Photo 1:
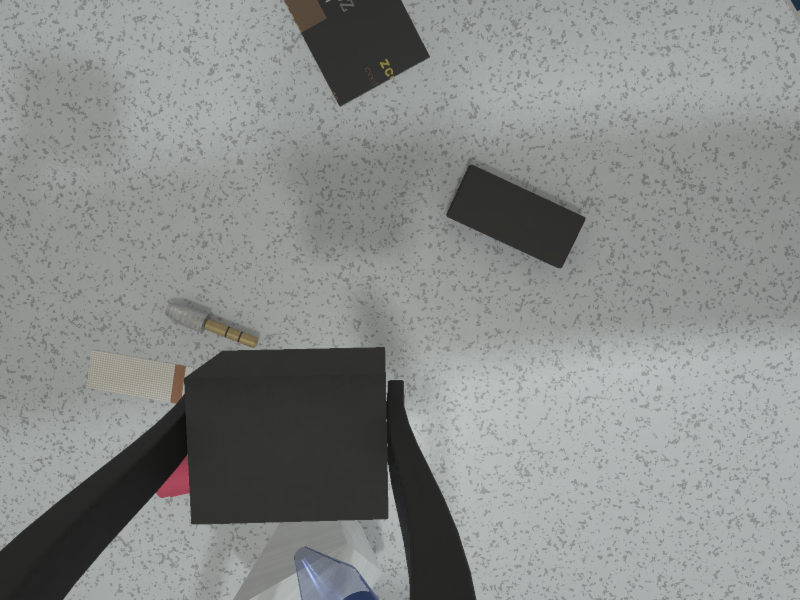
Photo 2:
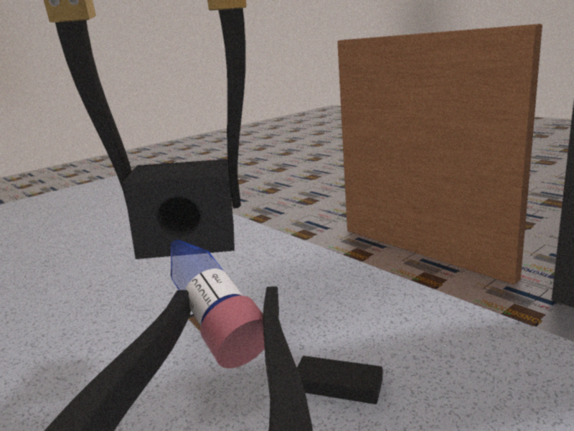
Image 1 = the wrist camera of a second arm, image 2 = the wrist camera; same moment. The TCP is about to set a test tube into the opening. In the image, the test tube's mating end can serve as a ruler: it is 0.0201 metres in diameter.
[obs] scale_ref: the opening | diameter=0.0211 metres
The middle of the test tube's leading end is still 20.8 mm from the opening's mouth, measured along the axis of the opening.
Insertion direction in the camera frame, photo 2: [-0.11, -0.32, 0.94]
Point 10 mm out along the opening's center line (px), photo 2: [176, 224]
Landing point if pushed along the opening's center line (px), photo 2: [180, 228]
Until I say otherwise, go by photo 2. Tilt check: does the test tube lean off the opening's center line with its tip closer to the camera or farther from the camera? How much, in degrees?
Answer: 9° closer
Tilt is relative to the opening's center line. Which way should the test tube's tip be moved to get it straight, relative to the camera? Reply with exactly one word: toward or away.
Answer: away
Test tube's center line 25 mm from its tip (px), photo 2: [199, 277]
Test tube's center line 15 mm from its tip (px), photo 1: [326, 585]
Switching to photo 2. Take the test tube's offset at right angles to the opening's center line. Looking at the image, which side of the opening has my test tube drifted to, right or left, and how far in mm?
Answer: Right, 2.1 mm
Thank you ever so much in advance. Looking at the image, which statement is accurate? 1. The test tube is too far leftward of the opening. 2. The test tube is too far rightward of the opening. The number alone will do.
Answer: 2
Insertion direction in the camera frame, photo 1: [-0.02, -1.00, -0.10]
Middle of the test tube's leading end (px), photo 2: [175, 244]
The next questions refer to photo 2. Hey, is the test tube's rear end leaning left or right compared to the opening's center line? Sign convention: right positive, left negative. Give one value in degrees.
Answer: +32
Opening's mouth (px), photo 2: [178, 218]
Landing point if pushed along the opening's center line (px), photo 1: [299, 485]
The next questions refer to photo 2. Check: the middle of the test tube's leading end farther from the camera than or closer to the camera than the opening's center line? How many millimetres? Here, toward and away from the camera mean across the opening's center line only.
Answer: 5.3 mm farther
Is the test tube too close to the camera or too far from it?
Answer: Too far
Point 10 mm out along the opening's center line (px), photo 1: [297, 526]
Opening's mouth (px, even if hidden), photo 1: [296, 492]
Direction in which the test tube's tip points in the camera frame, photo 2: [-0.55, -0.53, 0.65]
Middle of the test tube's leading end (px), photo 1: [301, 553]
